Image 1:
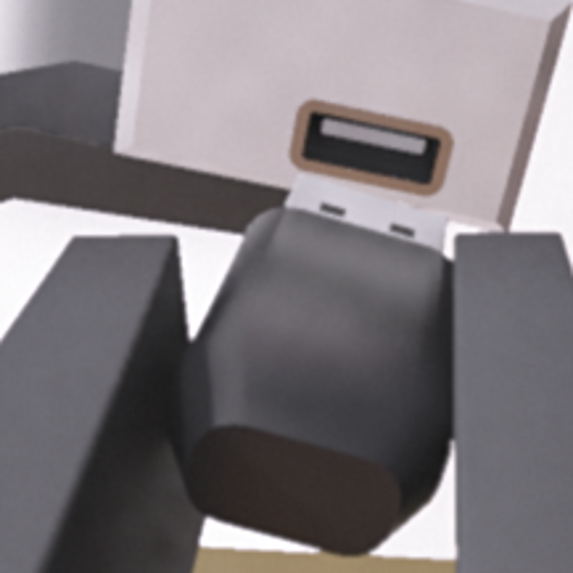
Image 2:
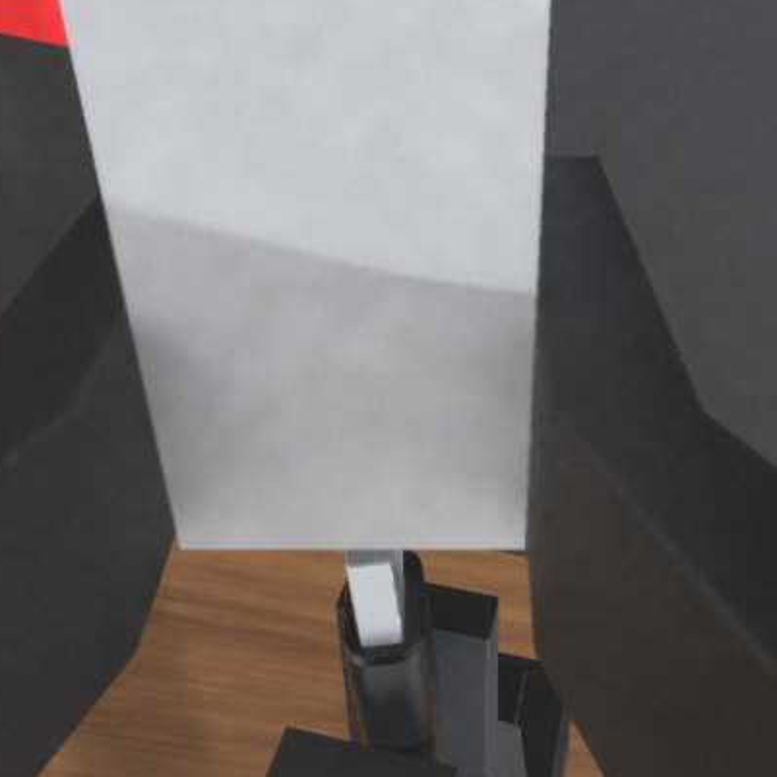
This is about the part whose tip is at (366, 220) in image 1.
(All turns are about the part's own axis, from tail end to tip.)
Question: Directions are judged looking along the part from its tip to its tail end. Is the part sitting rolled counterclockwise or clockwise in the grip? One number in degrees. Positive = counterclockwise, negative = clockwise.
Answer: 17.2
